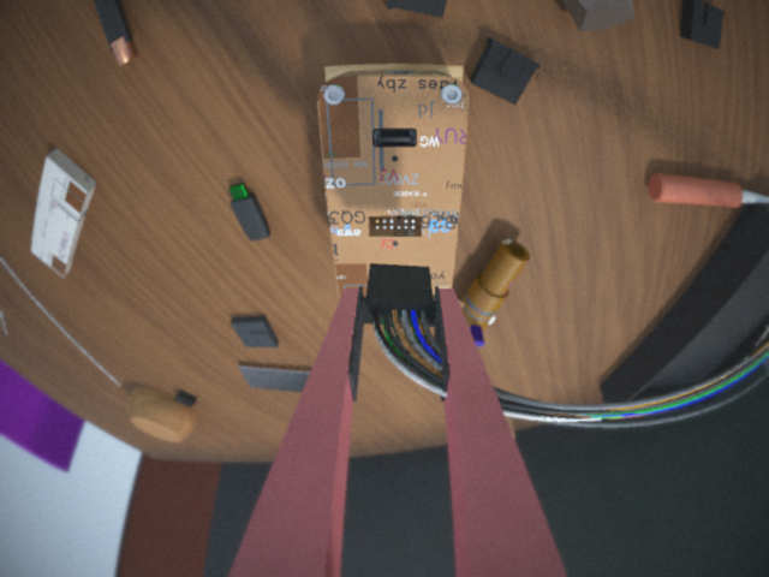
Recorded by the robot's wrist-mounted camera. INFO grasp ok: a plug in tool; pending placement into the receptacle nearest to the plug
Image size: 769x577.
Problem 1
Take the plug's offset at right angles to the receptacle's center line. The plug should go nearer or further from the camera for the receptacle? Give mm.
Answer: Nearer, 5 mm.

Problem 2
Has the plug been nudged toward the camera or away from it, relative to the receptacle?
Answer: Away from it

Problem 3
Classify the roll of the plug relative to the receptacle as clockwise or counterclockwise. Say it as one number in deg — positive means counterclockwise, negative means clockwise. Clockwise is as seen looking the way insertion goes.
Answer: -4

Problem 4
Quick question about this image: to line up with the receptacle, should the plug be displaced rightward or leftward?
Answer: It should be displaced leftward.

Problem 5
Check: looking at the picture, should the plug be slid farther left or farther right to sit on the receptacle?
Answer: Farther left

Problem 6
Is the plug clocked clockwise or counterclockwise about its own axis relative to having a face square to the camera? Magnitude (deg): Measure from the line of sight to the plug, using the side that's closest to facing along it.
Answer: 4° clockwise
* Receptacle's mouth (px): (395, 226)
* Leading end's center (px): (398, 274)
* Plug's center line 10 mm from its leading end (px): (398, 294)
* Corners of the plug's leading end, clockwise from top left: (369, 262), (429, 266), (426, 285), (369, 282)
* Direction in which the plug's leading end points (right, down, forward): [0.00, -0.62, 0.78]
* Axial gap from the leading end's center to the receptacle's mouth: 21 mm
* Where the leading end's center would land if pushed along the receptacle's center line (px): (398, 239)
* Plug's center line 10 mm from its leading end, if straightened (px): (398, 295)
